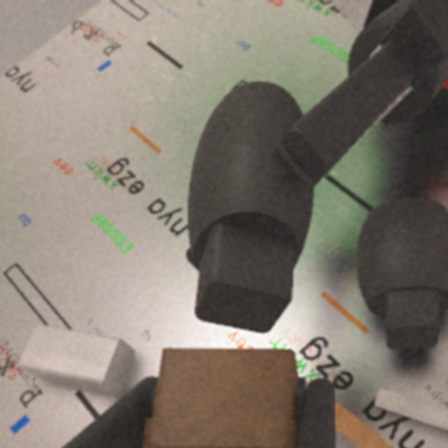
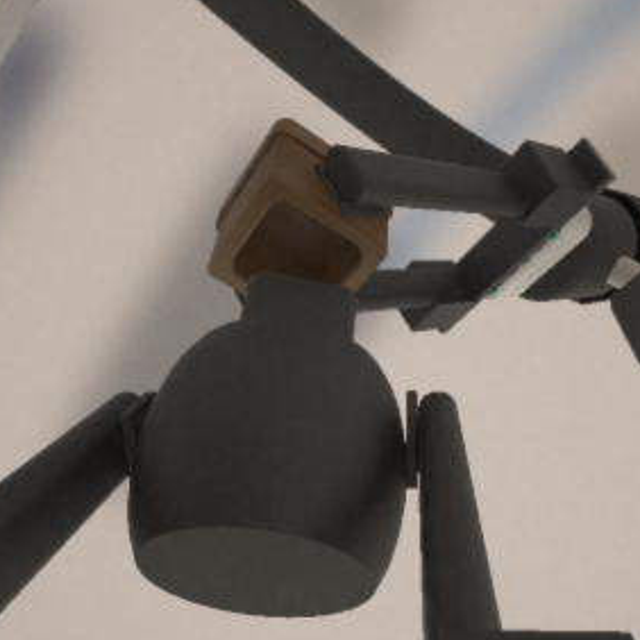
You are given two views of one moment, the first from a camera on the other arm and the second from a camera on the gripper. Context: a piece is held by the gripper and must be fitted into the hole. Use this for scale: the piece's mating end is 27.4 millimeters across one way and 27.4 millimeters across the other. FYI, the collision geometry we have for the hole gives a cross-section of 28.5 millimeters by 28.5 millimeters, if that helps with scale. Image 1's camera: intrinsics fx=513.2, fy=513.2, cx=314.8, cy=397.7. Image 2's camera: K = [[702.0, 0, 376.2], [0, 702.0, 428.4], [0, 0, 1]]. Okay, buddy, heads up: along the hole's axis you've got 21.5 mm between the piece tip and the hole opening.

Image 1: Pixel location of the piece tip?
(241, 310)
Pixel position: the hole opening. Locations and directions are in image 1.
(238, 375)
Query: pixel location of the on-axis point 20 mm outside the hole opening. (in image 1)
(242, 319)
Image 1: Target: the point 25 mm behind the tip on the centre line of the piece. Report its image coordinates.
(246, 246)
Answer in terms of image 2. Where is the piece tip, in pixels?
(298, 318)
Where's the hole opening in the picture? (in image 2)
(295, 262)
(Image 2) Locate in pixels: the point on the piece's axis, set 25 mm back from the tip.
(287, 387)
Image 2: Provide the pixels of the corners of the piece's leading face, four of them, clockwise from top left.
(252, 268), (356, 289), (338, 362), (245, 345)
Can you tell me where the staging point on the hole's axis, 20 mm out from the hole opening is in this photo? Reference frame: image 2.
(287, 308)
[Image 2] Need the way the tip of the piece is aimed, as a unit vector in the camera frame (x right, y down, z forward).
[0.03, -0.76, 0.65]
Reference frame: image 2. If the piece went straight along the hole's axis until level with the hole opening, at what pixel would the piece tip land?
(306, 268)
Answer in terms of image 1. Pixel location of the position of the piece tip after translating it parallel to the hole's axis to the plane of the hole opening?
(236, 370)
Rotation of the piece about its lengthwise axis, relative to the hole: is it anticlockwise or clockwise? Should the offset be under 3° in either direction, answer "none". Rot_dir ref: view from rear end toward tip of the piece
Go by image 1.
Anticlockwise
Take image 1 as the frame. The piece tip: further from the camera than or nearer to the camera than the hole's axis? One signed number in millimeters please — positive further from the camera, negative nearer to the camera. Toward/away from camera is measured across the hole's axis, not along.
-3
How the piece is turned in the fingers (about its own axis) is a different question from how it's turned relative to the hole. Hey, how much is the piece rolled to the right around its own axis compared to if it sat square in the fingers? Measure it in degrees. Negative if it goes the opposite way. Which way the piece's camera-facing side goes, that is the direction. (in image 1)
-14
